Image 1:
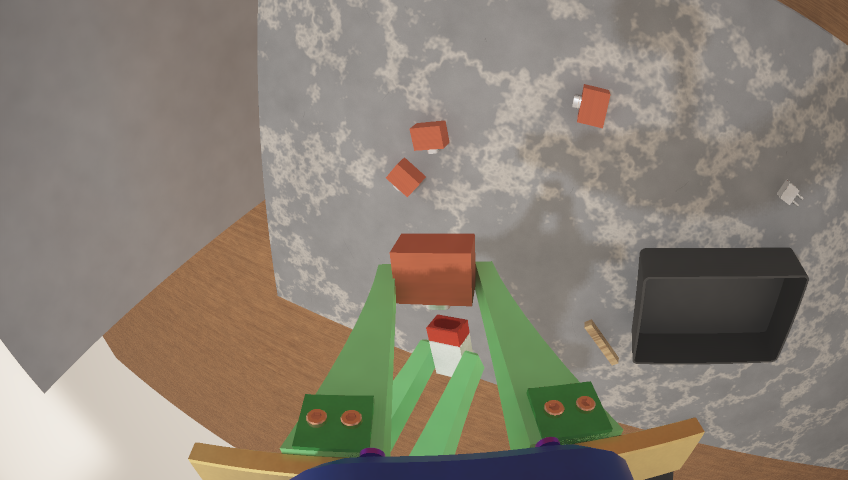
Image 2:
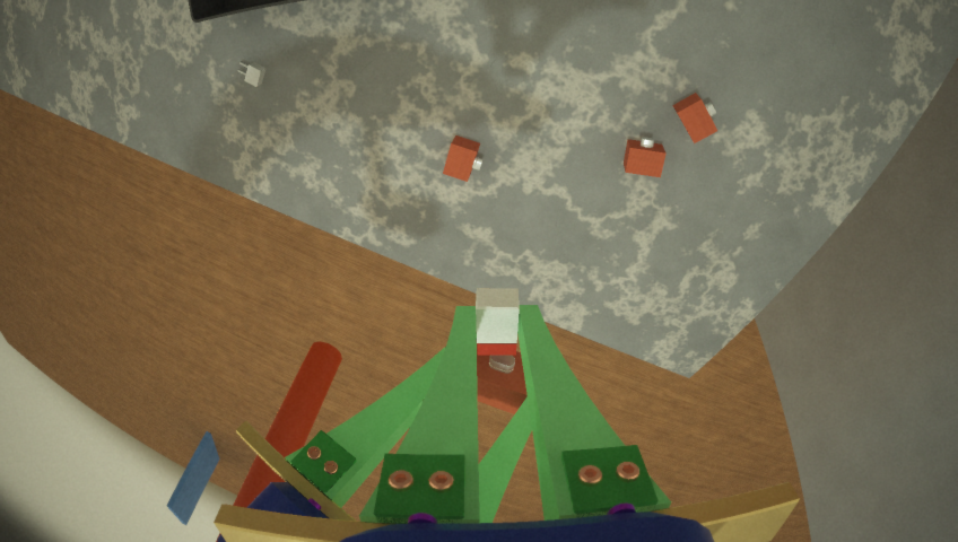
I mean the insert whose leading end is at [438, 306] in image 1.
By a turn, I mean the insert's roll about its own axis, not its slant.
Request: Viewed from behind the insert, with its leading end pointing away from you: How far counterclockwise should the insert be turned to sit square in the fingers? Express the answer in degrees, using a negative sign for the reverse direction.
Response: 13

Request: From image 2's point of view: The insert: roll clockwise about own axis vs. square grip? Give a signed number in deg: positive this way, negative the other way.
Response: -13
